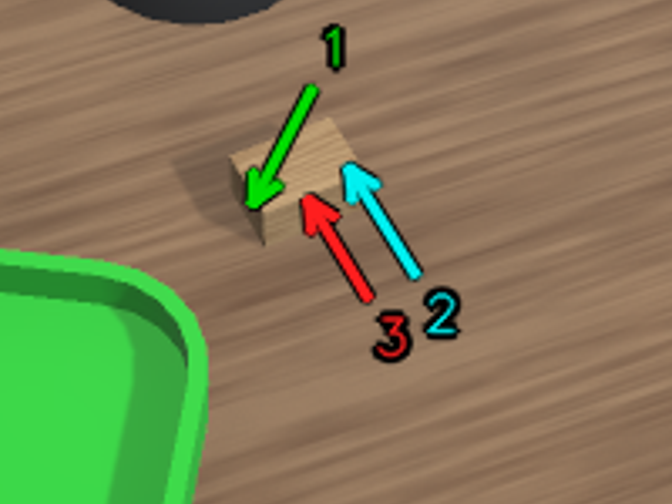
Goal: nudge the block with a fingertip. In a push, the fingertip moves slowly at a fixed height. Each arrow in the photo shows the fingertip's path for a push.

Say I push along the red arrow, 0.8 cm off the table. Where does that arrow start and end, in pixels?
From (367, 297) to (308, 200)

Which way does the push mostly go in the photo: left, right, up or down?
up

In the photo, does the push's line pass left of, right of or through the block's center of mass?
Through it

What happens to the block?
It slides along with almost no turn.
